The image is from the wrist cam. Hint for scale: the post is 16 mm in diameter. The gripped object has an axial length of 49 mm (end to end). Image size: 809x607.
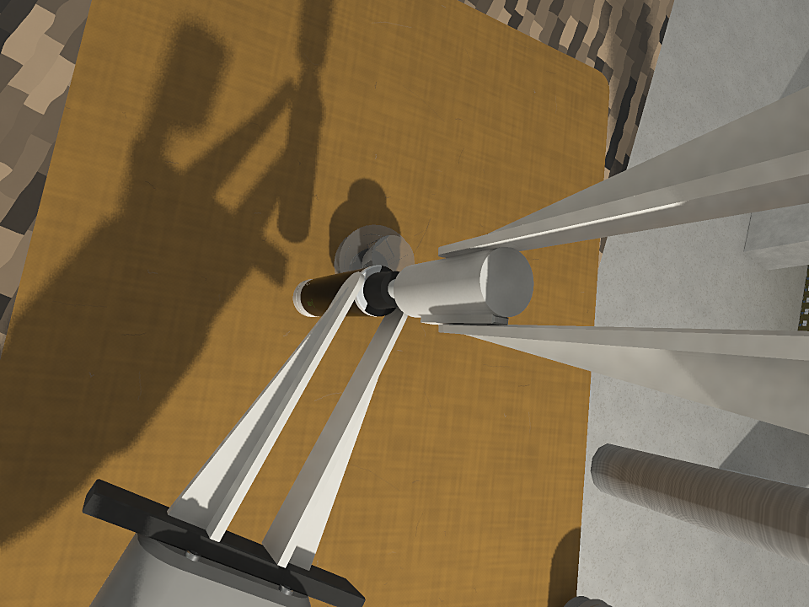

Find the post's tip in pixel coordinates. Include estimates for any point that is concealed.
(409, 287)

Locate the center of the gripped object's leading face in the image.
(416, 290)

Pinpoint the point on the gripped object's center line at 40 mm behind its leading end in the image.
(486, 283)

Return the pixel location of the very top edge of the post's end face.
(408, 281)

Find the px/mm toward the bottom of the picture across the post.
2.6

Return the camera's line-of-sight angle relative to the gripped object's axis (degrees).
31.0°

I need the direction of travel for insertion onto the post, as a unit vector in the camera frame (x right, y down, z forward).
[-0.49, 0.02, 0.87]

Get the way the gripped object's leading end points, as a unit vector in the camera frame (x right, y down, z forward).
[-0.49, 0.03, 0.87]

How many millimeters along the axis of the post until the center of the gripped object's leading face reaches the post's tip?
7.4 mm

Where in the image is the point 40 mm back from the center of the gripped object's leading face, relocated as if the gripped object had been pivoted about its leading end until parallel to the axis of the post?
(486, 284)

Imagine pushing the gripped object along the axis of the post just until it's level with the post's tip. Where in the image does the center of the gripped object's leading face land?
(406, 291)

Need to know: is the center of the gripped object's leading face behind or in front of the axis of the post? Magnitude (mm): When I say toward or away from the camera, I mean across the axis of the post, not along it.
in front, 1.4 mm

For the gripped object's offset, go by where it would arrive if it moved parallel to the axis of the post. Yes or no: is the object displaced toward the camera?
Yes

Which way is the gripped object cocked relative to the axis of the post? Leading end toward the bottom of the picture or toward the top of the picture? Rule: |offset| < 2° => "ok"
ok

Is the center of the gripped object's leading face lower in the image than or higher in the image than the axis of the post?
lower
